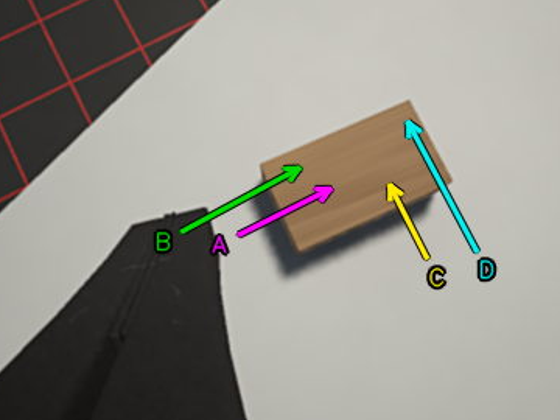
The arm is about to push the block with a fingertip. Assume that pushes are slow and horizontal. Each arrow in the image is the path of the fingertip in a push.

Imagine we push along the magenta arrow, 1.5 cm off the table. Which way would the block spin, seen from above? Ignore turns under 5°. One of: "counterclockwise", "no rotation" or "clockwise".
no rotation
